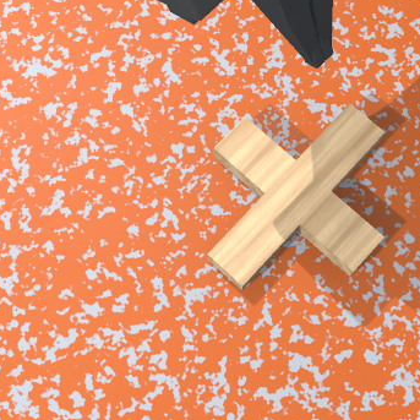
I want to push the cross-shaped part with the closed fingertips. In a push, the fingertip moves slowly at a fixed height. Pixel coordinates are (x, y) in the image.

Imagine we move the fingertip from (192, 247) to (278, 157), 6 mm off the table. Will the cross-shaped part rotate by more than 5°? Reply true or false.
true
